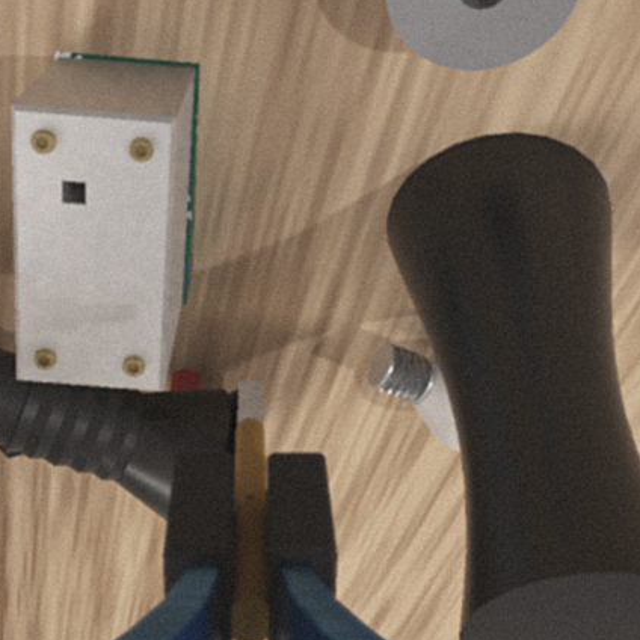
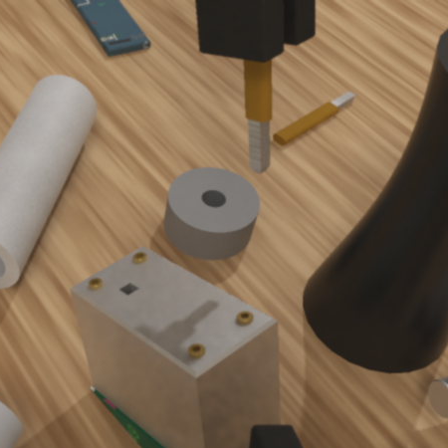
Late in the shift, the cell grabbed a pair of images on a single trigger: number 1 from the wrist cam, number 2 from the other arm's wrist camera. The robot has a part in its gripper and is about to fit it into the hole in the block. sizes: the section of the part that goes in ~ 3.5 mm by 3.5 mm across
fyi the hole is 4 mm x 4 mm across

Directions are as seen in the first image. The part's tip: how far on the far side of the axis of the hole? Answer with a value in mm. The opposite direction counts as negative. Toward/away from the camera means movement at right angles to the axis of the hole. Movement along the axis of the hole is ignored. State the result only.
12

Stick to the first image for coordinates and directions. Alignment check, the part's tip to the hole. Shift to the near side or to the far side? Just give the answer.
Near side
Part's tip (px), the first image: (250, 387)

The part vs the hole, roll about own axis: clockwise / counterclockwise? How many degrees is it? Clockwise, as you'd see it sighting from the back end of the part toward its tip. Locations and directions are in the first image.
3.9° counterclockwise

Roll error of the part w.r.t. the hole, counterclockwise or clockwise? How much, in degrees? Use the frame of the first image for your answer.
3.9° counterclockwise
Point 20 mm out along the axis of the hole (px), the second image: (117, 226)
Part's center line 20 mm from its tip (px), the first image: (250, 464)
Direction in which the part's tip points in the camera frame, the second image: [0.17, 0.79, 0.59]
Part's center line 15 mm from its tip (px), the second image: (258, 113)
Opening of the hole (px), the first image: (74, 192)

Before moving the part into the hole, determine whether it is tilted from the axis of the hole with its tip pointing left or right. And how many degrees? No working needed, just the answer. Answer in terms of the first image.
1.1° left
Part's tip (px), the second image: (260, 171)
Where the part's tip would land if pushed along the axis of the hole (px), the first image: (253, 308)

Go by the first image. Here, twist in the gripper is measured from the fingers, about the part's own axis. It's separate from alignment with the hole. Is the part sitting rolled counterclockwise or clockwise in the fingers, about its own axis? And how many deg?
0.6° clockwise
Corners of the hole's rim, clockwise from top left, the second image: (118, 289), (130, 282), (139, 288), (127, 295)
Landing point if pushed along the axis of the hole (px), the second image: (263, 261)
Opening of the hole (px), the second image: (129, 288)
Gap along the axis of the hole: 27 mm
